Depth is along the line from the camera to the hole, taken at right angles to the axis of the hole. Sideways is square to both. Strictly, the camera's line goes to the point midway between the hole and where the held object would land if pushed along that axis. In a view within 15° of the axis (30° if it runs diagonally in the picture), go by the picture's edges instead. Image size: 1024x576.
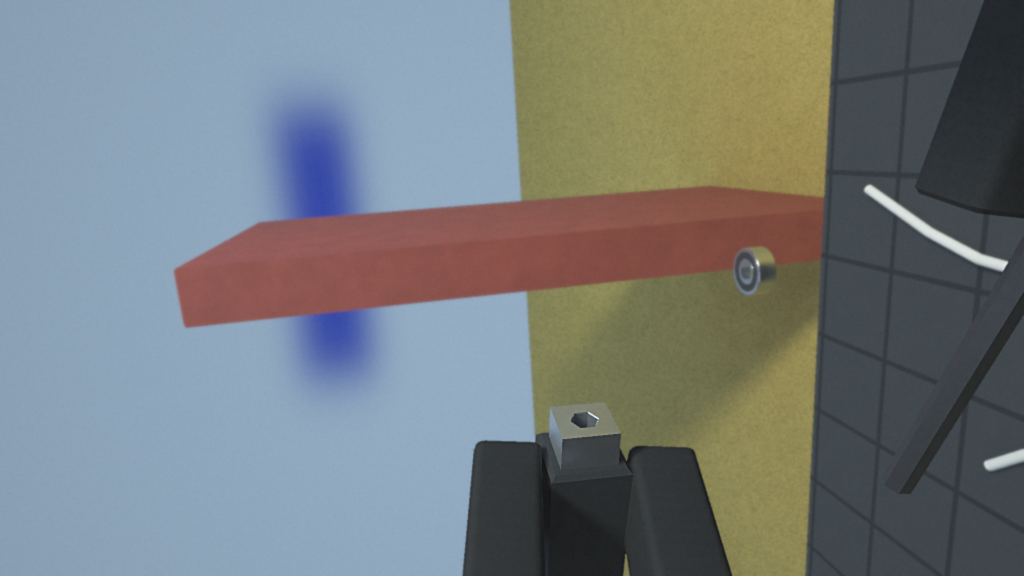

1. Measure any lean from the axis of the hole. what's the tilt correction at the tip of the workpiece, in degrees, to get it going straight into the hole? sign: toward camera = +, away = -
+2°
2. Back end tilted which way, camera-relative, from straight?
Toward the camera.
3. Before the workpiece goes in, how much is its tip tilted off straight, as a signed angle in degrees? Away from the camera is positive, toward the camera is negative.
+2°
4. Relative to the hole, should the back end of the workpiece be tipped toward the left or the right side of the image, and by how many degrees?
Toward the left side, 9 degrees
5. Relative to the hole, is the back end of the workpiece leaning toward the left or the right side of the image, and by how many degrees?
Toward the right side, 9 degrees
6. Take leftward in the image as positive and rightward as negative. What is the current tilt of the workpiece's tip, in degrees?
9°
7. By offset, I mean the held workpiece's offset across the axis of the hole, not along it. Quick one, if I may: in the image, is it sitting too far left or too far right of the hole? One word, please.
right
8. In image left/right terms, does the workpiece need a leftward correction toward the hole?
Yes
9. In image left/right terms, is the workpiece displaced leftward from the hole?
No
